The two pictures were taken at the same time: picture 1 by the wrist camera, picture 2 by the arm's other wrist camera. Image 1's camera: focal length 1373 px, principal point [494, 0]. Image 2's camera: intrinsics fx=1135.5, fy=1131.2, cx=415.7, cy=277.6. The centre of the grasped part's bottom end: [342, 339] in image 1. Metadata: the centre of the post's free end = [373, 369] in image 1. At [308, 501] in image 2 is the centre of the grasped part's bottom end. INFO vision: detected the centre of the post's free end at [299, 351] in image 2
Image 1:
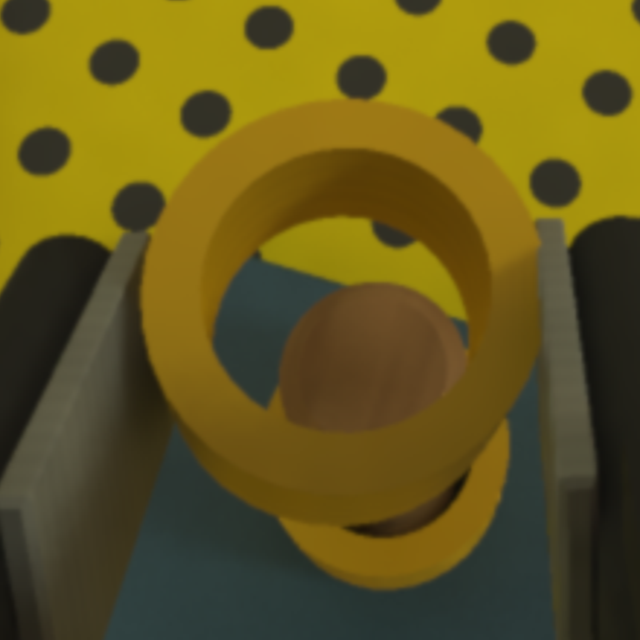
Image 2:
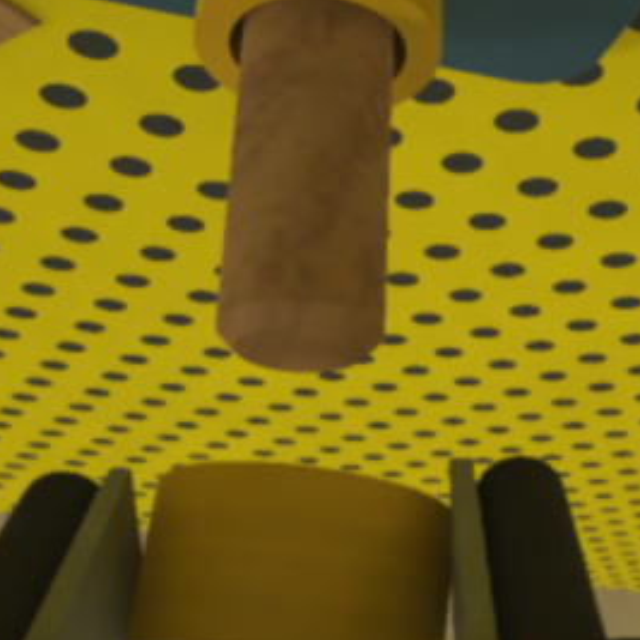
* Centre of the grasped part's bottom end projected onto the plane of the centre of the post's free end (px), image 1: [352, 382]
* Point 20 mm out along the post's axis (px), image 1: [363, 311]
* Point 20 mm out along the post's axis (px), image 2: [287, 544]
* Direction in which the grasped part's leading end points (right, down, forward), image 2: [0.10, -0.91, 0.40]
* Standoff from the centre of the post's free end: 16 mm
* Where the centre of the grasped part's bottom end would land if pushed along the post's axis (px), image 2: [316, 347]

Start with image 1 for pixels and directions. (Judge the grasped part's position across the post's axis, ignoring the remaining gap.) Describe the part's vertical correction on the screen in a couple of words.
Move it up
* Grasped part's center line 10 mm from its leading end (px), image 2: [293, 606]
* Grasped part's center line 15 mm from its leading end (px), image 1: [347, 286]

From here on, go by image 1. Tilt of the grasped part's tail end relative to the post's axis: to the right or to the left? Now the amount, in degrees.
Right, 5°

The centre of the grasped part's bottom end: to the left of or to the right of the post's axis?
Left

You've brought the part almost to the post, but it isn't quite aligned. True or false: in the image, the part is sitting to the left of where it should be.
True
